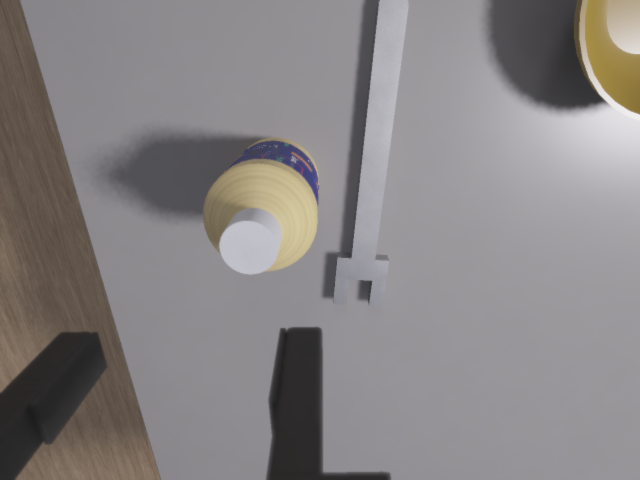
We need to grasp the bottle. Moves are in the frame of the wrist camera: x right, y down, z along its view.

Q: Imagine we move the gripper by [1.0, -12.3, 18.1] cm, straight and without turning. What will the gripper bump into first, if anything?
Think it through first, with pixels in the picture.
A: Path of the gripper's tip: [192, 347] to [286, 104]
Height above the table: 22.3 cm to 0.8 cm
Nothing is in the way.
Answer: Nothing
